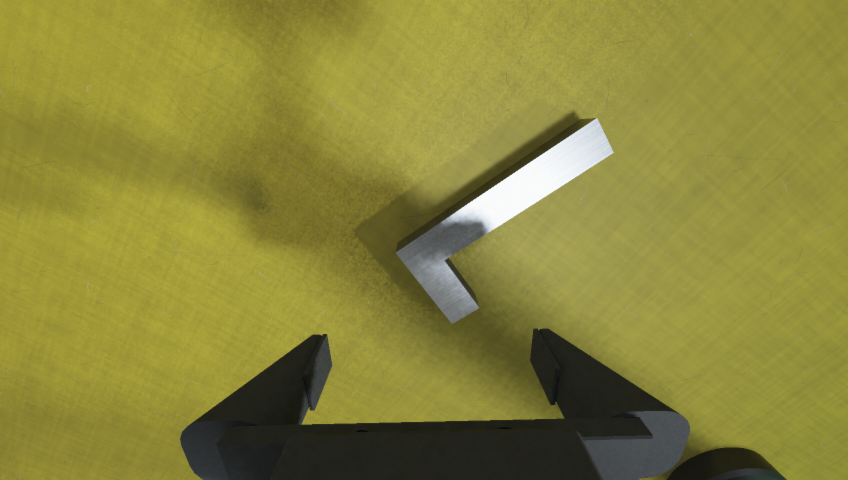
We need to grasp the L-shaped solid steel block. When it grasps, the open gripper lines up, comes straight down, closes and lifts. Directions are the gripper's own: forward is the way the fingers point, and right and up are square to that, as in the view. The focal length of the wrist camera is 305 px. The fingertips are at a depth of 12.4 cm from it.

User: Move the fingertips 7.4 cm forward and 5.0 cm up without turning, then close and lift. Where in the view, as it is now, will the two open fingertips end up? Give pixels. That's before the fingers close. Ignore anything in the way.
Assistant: (355, 193) and (497, 188)

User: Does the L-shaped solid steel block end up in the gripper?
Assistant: No

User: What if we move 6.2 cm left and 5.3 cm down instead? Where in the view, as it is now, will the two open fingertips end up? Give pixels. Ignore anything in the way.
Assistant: (212, 444) and (387, 441)

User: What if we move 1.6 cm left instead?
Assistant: (291, 350) and (492, 345)
